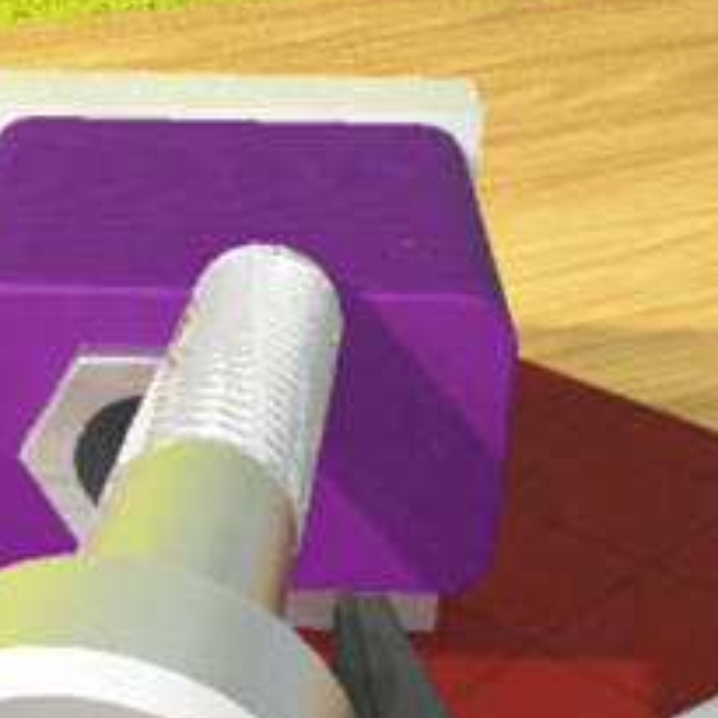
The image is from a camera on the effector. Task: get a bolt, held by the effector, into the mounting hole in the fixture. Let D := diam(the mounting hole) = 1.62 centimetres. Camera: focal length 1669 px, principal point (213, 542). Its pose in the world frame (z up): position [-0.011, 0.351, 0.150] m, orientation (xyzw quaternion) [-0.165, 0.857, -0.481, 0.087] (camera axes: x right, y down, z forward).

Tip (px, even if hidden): (266, 316)
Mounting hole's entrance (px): (148, 462)
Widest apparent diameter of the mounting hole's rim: 149 px
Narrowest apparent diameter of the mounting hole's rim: 130 px
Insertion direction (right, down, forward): [0.04, -0.52, 0.85]
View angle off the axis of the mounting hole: 29°
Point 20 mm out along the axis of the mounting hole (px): (134, 560)
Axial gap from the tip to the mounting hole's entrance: 1.0 mm
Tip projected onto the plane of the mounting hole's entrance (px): (266, 312)
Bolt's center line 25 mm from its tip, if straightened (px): (264, 430)
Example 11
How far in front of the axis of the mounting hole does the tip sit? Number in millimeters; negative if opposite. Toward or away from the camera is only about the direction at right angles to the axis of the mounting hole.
18.8
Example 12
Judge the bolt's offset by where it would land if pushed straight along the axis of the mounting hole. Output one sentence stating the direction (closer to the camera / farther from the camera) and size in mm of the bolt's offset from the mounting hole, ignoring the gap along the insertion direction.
The bolt is 18.8 mm closer to the camera.
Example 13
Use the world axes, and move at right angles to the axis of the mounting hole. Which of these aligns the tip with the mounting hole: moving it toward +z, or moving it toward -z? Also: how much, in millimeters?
17.9 mm -z
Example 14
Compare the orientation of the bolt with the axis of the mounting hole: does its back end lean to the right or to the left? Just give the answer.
Left
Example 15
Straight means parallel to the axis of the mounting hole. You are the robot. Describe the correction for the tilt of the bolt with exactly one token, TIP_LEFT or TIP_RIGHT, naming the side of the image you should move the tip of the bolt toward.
TIP_LEFT
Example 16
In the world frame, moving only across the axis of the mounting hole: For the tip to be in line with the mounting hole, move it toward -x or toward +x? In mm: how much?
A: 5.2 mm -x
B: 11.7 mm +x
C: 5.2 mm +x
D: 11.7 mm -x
B
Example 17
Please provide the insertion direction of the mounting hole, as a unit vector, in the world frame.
[0.33, -0.94, 0.00]
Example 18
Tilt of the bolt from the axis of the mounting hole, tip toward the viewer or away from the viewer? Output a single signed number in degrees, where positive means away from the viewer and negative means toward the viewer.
3
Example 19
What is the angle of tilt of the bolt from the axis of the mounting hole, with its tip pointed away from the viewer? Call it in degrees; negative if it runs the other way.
3
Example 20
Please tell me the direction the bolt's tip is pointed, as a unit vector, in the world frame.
[0.23, -0.97, -0.06]
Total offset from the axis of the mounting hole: 21.8 mm
